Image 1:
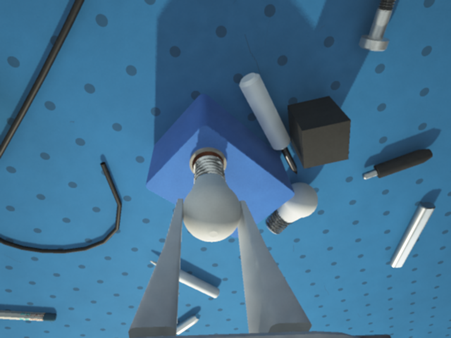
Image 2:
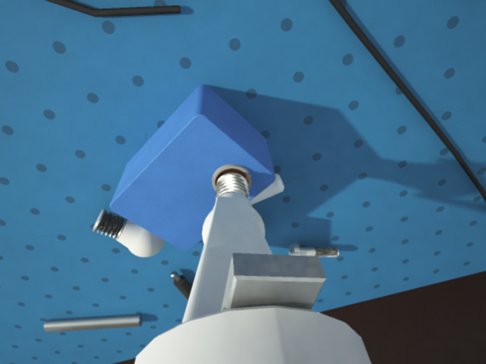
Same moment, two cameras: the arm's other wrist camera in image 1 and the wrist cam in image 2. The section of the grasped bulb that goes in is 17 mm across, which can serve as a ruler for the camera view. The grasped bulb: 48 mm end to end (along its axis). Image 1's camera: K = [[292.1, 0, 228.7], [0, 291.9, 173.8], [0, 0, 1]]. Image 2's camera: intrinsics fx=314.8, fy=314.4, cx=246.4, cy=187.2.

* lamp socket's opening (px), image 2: (231,182)
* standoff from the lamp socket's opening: 2 mm
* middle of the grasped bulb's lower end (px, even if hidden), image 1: (208,166)
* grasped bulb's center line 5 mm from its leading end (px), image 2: (232,191)
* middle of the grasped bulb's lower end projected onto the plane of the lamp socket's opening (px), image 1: (208,164)
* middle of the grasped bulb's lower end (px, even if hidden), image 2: (232,185)
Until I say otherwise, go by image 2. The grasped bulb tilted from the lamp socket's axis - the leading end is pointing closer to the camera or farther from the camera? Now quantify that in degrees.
0 degrees
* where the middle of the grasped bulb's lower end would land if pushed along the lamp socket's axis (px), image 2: (231,182)
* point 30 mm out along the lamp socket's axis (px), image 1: (210,200)
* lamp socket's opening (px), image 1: (208,164)
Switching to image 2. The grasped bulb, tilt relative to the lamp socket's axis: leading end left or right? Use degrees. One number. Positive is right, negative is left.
1
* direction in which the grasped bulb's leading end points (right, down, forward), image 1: [-0.09, -0.62, 0.78]
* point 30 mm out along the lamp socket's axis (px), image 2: (234,221)
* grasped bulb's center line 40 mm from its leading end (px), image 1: (212,219)
